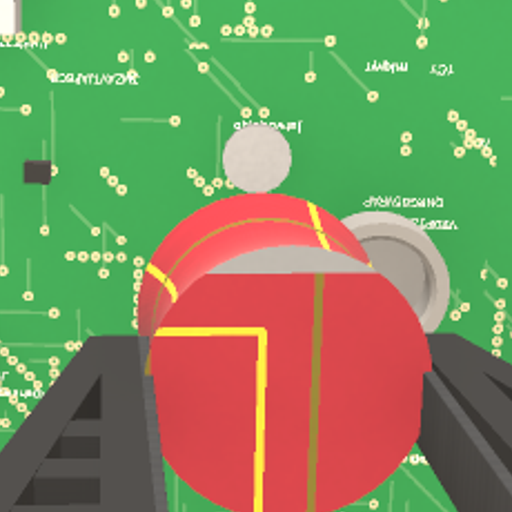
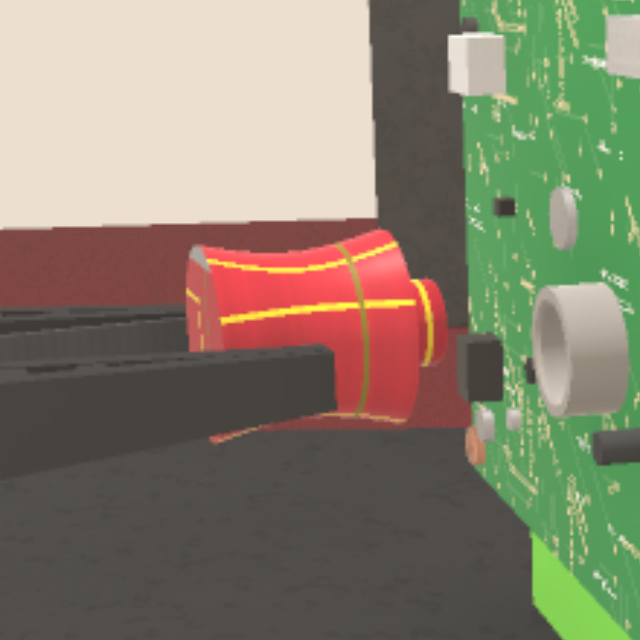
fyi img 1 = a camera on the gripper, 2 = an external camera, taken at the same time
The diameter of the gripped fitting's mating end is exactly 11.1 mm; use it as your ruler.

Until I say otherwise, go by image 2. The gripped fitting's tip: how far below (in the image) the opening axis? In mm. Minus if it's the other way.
-5
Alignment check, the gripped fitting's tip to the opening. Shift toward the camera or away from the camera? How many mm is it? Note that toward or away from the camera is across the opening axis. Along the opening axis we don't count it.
14 mm toward
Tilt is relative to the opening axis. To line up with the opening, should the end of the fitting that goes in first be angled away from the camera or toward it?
toward
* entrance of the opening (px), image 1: [379, 291]
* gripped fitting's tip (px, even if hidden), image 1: [252, 298]
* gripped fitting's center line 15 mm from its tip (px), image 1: [268, 337]
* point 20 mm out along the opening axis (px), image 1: [399, 340]
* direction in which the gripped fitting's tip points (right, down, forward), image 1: [-0.01, -0.29, 0.96]
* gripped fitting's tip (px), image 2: [433, 321]
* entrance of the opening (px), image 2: [550, 352]
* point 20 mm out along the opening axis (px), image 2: [387, 364]
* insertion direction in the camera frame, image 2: [0.99, -0.07, 0.10]
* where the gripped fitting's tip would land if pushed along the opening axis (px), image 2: [516, 315]
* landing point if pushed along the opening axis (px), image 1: [250, 274]
